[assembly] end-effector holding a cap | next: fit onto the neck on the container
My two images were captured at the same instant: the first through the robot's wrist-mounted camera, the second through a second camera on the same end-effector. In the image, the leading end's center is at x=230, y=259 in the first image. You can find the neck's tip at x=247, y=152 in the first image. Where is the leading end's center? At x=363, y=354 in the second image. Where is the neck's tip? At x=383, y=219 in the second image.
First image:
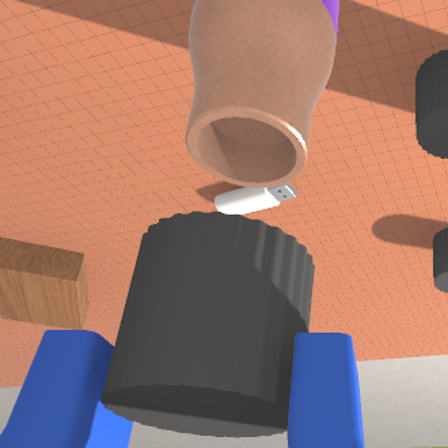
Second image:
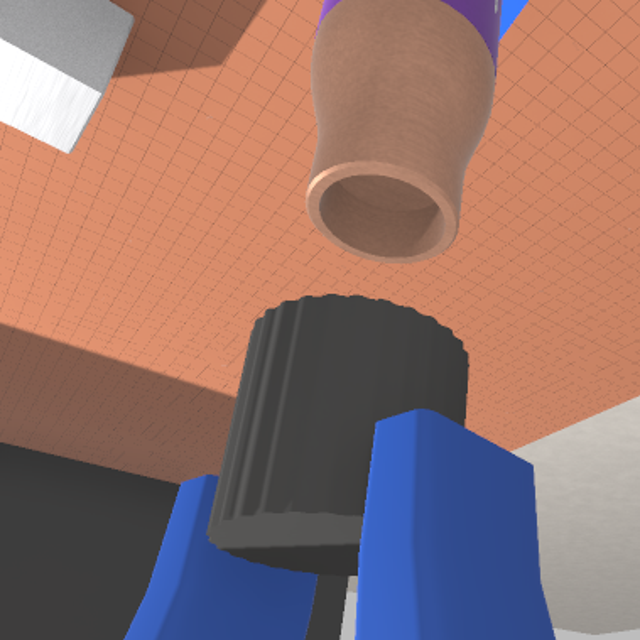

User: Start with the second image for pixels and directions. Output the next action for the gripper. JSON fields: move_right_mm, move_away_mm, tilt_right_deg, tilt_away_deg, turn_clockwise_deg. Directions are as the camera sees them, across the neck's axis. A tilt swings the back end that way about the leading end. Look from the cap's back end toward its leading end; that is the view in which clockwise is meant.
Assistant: {"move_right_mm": -0.2, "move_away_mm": 0.0, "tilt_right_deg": -1, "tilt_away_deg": 0, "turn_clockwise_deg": 0}
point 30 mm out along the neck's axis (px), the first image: x=229, y=272
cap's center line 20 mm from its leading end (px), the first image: x=214, y=354
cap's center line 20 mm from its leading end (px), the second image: x=346, y=472
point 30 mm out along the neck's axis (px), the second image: x=359, y=369
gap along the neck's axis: 27.3 mm
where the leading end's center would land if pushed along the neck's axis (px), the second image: x=384, y=219
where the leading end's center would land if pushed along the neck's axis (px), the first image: x=246, y=151

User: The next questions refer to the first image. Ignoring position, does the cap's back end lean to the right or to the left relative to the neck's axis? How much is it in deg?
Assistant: left, 0.9°

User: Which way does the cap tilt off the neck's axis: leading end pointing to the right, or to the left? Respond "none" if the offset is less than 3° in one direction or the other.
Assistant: none
